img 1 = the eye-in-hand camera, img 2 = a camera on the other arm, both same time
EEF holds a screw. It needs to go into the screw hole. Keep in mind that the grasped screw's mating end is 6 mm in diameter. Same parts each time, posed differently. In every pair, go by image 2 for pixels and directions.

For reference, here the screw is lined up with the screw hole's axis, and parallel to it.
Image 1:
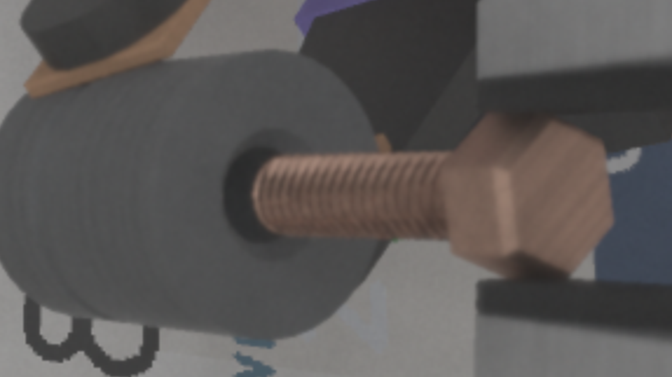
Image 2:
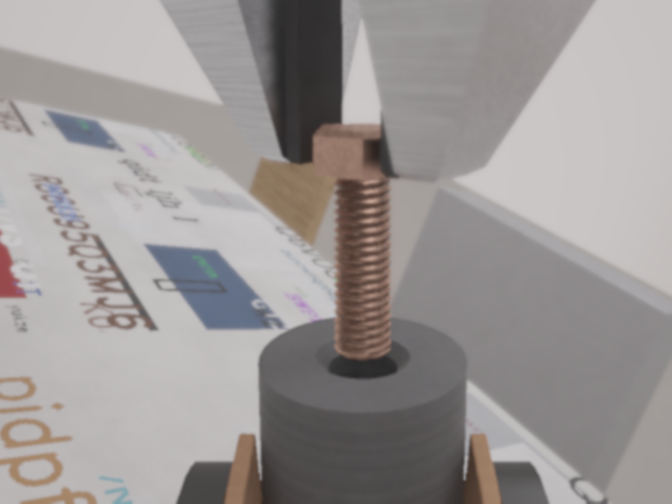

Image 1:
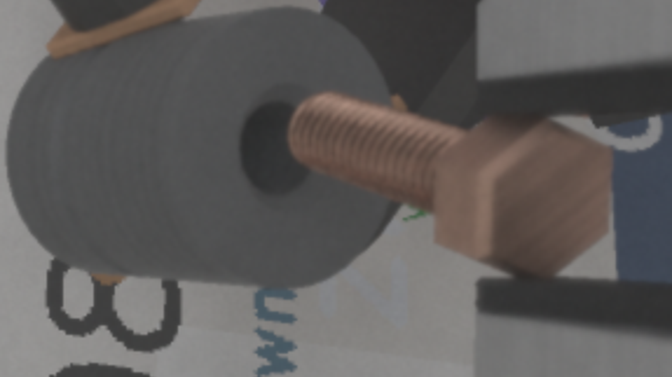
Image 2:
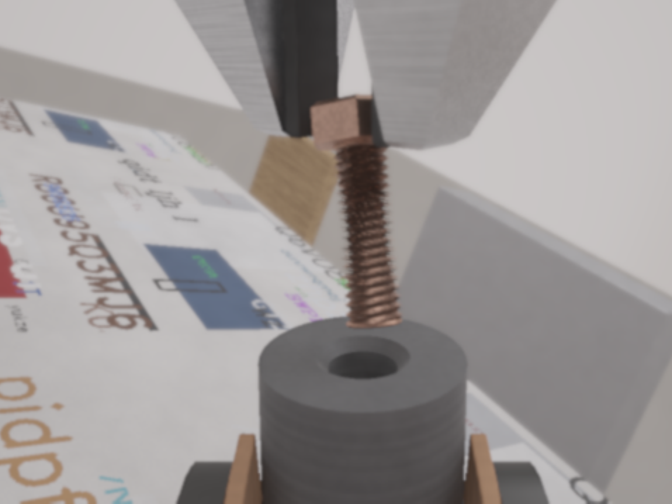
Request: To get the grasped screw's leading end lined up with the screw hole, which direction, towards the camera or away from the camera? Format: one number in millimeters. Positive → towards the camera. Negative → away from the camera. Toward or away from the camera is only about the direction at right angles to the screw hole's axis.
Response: -0.5

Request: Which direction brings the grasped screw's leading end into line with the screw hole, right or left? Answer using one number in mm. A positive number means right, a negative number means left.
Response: -1.2

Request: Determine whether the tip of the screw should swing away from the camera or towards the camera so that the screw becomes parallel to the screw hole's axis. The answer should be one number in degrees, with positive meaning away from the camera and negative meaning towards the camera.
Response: 15
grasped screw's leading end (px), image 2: (374, 324)
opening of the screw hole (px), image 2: (362, 355)
